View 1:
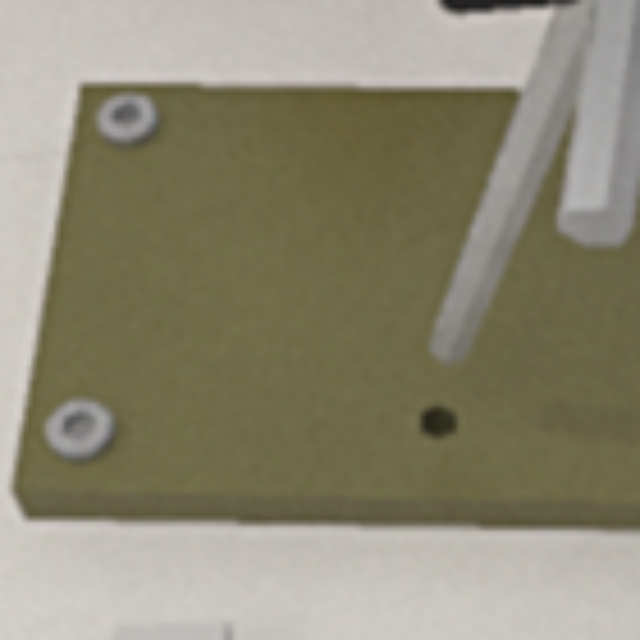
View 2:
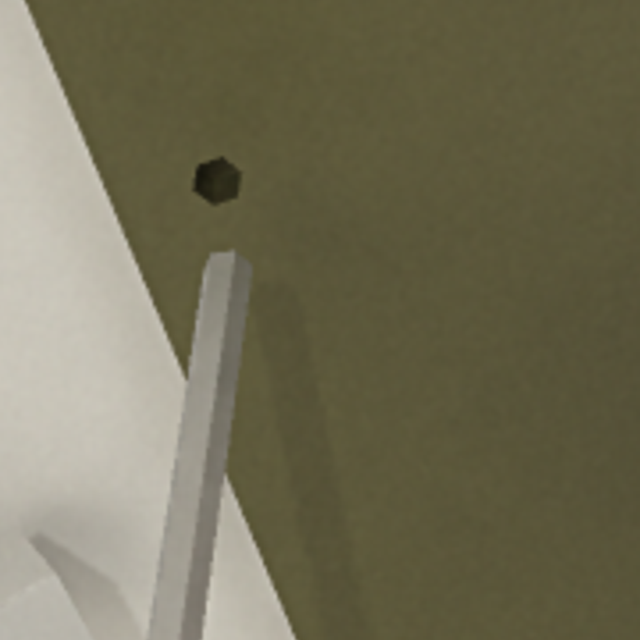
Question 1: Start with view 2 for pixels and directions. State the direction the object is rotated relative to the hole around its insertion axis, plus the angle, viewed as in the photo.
clockwise, 7°
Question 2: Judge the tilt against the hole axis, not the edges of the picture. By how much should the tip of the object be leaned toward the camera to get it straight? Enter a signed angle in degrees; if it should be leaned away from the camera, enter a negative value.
-13°
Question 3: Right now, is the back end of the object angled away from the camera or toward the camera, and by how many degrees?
Away from the camera, 13 degrees
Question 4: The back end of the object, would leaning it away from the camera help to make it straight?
No
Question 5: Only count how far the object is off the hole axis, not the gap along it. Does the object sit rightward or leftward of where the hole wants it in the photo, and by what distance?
Rightward, 0.7 mm
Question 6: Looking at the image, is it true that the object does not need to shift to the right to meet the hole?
Yes
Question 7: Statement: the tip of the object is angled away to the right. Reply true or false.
true
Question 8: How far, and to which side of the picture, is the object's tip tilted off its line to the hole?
6° to the right
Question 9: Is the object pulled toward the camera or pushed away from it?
pushed
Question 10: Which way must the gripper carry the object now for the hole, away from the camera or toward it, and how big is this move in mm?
Toward the camera, 0.8 mm.
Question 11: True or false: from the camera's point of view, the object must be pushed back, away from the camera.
False
